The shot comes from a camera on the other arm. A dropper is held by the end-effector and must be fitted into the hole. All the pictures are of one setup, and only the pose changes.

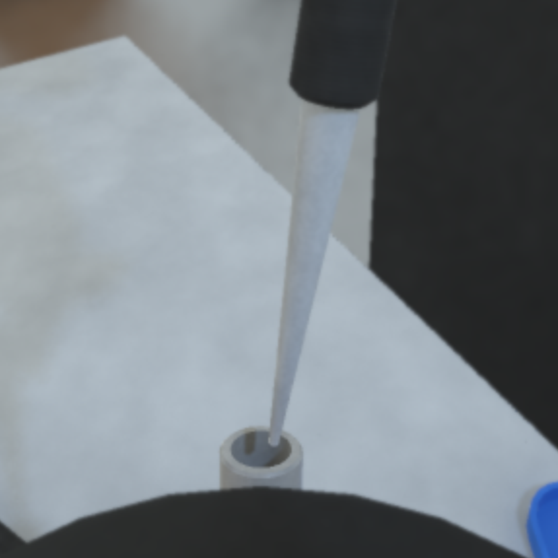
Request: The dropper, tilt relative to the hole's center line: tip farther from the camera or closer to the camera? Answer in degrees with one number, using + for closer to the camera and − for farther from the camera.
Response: -7
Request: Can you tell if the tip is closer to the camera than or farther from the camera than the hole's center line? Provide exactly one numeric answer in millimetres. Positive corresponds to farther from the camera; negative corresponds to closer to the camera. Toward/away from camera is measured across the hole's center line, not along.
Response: -3
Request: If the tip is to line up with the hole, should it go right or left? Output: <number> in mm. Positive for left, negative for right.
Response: 2
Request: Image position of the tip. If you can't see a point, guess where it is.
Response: (273, 442)
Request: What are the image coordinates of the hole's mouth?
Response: (261, 448)

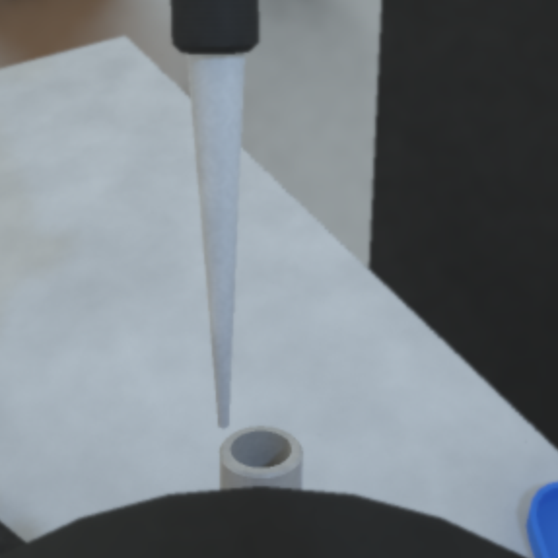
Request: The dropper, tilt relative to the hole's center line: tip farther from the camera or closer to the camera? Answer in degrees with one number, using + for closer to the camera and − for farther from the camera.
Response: 1
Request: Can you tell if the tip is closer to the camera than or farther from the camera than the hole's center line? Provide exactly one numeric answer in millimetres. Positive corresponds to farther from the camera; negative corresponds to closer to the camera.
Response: -5
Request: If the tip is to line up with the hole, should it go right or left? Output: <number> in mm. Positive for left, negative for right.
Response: -5
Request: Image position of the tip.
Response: (223, 425)
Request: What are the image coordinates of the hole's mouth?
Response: (261, 448)

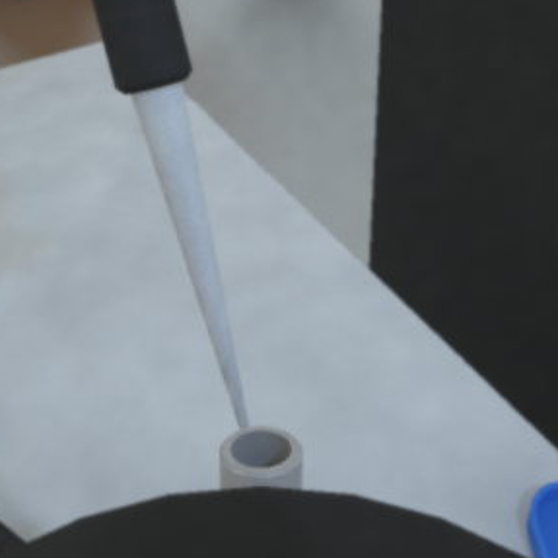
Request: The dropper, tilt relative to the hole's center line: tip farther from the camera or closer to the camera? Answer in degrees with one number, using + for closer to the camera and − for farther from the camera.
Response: 4
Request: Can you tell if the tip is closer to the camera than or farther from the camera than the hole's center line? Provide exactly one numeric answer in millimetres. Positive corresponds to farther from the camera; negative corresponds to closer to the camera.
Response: 1
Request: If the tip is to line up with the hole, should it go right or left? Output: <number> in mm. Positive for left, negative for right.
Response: -2
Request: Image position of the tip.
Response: (244, 426)
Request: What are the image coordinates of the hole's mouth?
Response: (261, 448)

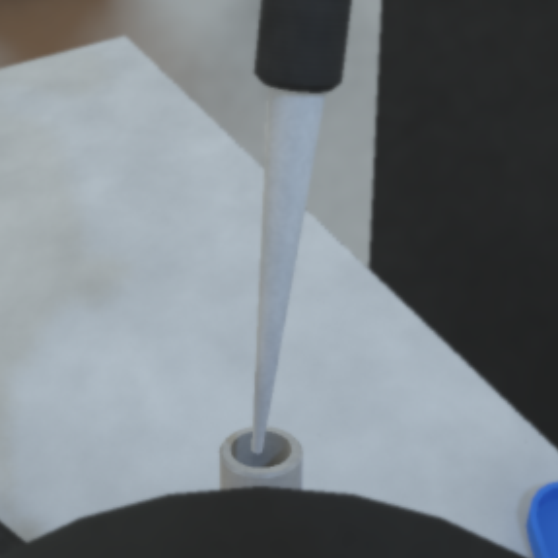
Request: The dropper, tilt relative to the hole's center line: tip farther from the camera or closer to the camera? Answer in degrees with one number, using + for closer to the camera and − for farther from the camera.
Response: -2
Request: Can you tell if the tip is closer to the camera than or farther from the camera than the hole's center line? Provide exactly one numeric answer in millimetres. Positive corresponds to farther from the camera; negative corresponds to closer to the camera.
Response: -5
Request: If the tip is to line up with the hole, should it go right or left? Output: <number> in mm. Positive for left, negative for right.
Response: -1
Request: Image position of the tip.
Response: (257, 450)
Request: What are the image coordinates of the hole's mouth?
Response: (261, 448)

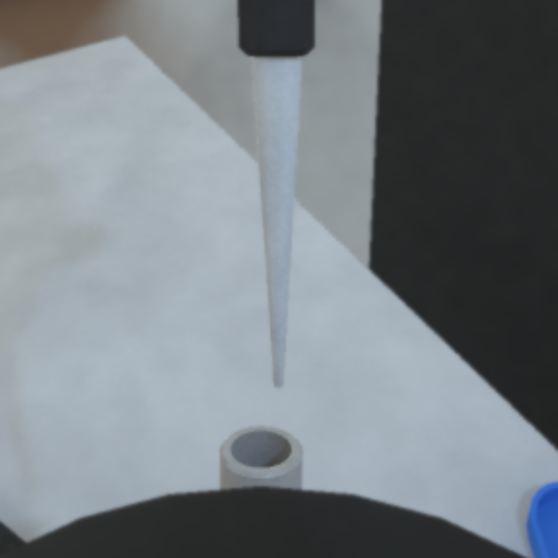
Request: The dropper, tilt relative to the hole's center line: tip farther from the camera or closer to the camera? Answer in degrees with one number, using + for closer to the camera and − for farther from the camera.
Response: 0
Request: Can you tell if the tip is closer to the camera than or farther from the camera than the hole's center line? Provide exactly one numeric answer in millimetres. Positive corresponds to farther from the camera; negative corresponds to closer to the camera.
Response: 7
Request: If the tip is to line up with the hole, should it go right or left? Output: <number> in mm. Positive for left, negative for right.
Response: 2
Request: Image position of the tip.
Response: (278, 385)
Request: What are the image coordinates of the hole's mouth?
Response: (261, 448)

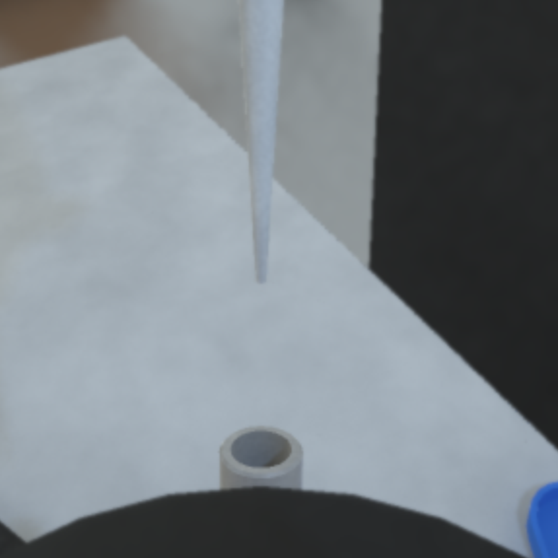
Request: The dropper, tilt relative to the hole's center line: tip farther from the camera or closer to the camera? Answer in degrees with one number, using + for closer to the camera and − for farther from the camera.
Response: 0
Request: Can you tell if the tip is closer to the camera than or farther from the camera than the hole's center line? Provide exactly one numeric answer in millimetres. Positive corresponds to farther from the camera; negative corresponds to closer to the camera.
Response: 0
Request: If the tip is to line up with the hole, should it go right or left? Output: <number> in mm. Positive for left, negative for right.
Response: 0
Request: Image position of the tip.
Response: (261, 281)
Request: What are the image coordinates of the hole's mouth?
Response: (261, 448)

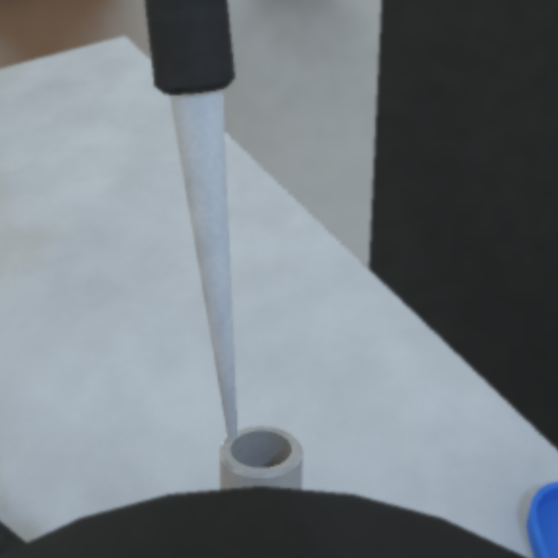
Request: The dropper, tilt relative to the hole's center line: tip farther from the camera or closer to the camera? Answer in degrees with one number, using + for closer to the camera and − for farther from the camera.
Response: 1
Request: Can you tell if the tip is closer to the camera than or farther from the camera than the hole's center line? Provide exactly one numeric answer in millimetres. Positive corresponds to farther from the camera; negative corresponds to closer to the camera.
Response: 1
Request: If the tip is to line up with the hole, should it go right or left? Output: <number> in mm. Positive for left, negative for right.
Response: -4
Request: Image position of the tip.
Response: (232, 437)
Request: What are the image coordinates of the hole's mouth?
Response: (261, 448)

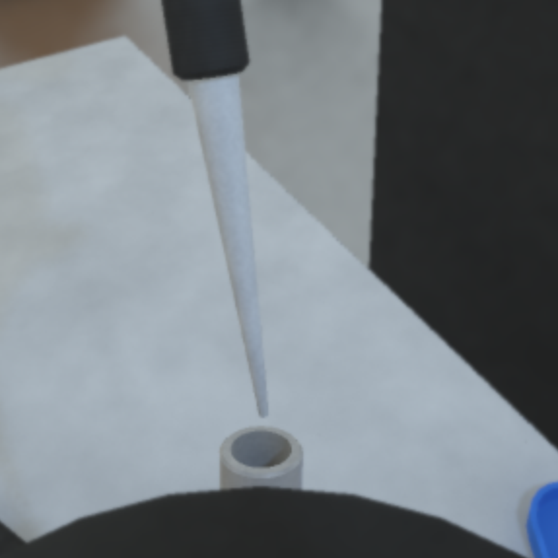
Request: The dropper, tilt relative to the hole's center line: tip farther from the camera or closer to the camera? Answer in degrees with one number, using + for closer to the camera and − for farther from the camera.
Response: 3
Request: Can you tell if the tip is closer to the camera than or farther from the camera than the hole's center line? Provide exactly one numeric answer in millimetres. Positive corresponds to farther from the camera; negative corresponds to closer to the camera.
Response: 3
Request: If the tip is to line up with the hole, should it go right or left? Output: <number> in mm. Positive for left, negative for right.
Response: 0
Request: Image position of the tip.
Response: (264, 414)
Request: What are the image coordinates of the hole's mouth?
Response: (261, 448)
